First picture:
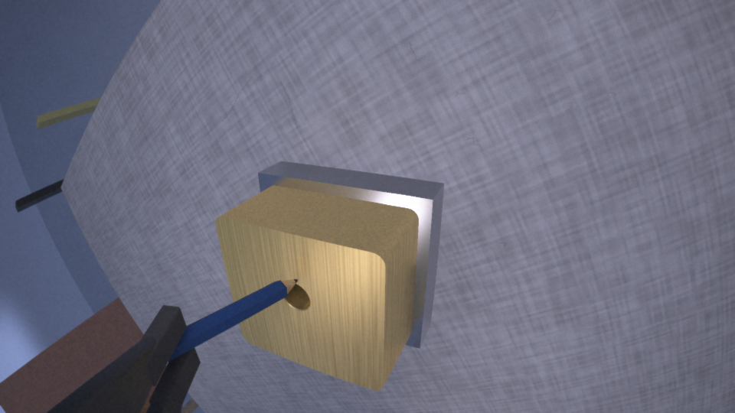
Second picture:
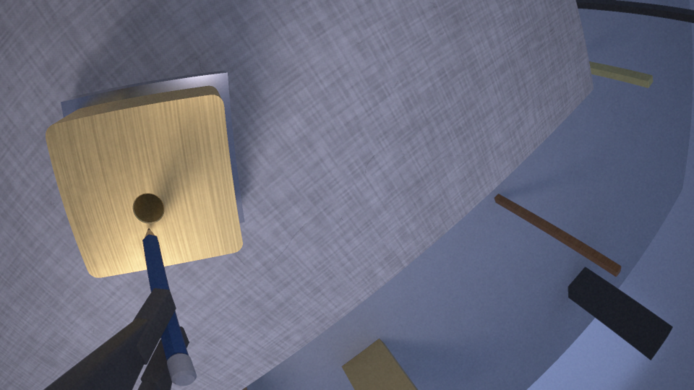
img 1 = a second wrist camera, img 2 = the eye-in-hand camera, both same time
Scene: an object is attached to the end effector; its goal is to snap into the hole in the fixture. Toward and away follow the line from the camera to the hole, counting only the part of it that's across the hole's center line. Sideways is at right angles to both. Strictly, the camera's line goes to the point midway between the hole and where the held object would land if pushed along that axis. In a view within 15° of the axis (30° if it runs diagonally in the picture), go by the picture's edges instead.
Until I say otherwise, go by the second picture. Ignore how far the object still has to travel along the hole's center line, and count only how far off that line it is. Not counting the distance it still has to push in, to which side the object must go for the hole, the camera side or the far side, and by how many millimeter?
To the camera side, 10.8 mm.
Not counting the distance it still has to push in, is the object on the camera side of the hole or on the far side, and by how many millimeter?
On the far side, 10.8 mm.
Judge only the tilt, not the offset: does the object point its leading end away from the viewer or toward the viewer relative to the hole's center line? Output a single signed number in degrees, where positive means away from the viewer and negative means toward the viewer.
-3
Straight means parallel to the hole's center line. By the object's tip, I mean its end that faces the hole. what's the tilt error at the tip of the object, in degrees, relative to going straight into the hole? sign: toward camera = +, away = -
+3°
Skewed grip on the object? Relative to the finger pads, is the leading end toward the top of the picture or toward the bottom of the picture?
Up
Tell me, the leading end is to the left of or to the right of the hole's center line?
Right
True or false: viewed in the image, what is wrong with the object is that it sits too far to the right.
True
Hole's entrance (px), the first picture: (295, 296)
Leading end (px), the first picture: (297, 280)
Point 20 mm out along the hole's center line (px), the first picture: (270, 322)
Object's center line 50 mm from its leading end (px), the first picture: (207, 327)
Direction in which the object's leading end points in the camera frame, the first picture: [0.53, -0.22, 0.82]
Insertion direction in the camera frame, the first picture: [0.40, -0.37, 0.84]
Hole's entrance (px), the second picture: (148, 208)
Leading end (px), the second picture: (148, 229)
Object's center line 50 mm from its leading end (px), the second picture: (162, 298)
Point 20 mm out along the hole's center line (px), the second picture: (144, 227)
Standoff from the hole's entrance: 0.2 mm
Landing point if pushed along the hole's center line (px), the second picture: (148, 228)
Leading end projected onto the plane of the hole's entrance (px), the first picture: (297, 279)
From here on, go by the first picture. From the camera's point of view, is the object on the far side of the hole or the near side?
The near side
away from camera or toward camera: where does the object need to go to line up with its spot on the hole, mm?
away from camera, 9.9 mm
